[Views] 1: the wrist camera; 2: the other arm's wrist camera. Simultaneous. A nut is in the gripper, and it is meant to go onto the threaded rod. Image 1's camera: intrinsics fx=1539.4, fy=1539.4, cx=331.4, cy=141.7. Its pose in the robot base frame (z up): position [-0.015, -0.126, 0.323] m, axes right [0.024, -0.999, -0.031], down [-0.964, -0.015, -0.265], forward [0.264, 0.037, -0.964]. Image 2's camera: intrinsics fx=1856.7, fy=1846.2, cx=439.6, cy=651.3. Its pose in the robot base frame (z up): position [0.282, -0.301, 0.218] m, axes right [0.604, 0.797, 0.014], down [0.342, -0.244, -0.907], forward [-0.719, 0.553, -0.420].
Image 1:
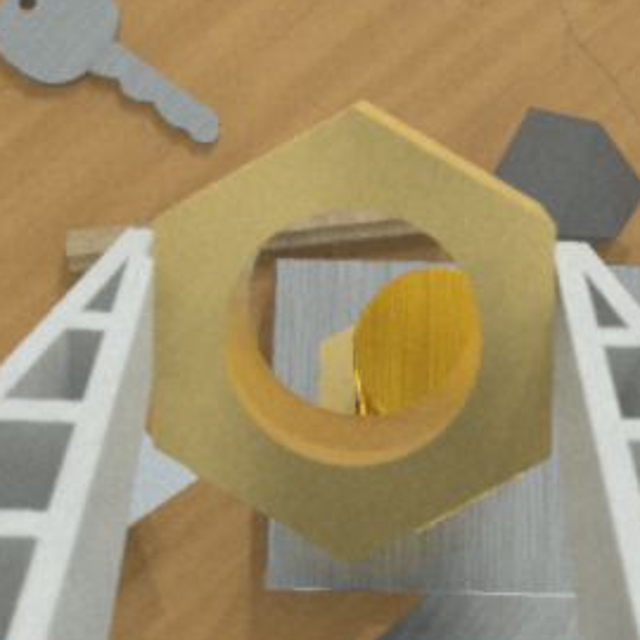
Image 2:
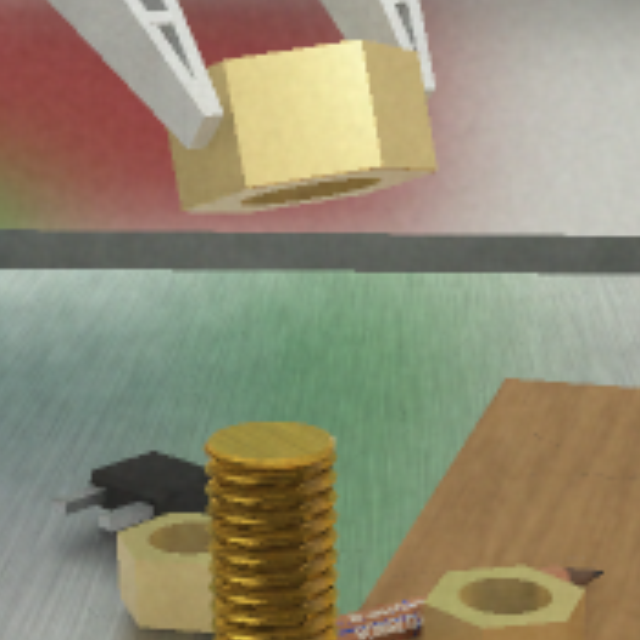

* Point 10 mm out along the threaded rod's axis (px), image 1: (441, 339)
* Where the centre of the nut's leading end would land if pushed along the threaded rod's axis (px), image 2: (314, 428)

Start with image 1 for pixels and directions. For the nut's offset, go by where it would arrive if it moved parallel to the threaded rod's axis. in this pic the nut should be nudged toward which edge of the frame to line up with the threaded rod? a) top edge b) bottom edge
a

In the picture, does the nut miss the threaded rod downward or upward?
It misses downward in the picture.
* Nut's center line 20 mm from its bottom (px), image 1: (351, 337)

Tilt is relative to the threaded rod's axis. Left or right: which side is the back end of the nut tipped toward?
Left

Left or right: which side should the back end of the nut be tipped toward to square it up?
Right
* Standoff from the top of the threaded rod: 42.6 mm
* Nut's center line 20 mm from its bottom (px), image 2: (290, 73)
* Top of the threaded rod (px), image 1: (438, 349)
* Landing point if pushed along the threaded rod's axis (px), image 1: (365, 354)
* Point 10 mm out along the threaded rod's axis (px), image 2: (268, 385)

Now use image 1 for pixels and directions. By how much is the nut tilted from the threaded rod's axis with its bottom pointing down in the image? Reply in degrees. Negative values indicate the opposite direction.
-19
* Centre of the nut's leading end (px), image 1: (361, 302)
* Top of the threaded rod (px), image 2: (270, 439)
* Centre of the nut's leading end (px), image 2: (310, 191)

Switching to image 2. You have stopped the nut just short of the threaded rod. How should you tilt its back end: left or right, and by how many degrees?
Right, 9°
